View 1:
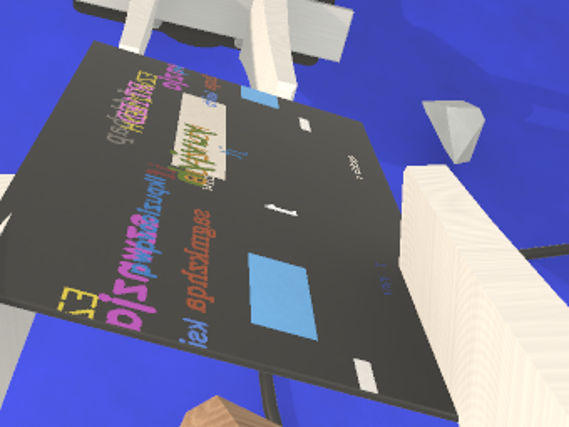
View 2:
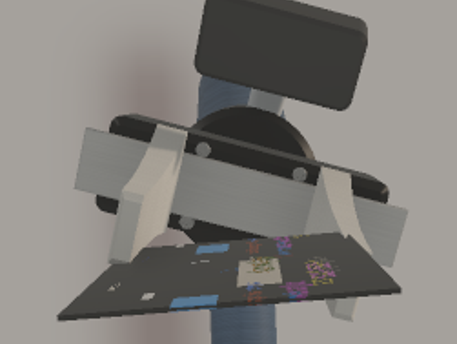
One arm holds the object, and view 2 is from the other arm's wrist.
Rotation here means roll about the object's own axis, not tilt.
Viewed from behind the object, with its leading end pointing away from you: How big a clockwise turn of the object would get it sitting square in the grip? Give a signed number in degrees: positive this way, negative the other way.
-18.6

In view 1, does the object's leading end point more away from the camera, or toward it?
away
